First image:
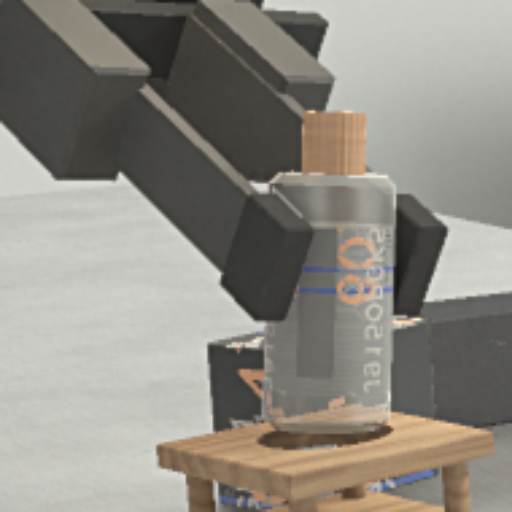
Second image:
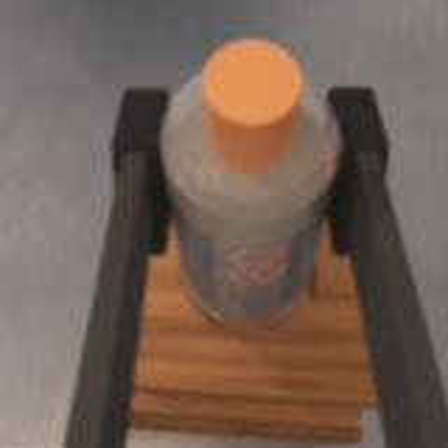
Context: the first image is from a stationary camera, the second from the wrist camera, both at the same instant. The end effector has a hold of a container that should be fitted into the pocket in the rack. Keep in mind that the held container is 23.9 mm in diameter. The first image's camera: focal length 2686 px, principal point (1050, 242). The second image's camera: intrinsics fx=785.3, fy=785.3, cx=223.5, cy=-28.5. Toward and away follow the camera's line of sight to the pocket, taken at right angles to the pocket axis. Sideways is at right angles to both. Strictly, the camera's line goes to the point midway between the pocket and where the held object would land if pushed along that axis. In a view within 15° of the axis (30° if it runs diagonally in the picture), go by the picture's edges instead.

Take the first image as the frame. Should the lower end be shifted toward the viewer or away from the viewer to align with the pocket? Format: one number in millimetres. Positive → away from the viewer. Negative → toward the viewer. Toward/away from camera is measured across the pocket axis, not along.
-0.4

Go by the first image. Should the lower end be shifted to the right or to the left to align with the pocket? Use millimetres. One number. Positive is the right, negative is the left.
-0.3

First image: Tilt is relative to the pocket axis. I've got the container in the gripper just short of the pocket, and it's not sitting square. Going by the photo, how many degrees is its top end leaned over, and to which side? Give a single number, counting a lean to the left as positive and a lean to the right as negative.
-5°

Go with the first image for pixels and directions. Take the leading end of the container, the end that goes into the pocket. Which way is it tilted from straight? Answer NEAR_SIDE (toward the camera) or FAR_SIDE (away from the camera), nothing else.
NEAR_SIDE

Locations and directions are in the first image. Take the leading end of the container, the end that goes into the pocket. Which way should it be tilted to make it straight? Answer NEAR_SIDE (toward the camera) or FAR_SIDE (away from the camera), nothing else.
FAR_SIDE

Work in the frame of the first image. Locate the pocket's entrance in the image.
(325, 435)

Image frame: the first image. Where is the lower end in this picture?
(326, 427)

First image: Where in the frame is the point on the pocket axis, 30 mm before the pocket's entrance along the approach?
(314, 282)

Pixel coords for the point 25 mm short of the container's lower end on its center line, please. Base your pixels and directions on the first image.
(329, 299)

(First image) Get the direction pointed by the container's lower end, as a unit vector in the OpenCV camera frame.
[-0.04, 1.00, 0.04]

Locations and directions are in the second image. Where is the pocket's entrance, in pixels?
(248, 262)

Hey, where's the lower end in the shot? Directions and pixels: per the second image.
(246, 260)

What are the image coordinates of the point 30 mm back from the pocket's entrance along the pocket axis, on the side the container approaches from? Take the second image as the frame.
(274, 192)

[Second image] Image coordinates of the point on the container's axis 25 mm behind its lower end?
(248, 203)

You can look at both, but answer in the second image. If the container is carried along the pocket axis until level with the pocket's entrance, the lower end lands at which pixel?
(245, 263)

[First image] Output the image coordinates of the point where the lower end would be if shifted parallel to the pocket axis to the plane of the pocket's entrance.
(326, 434)

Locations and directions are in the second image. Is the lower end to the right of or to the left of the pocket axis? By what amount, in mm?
0.4 mm left

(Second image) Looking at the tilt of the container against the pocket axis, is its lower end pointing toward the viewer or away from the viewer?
away
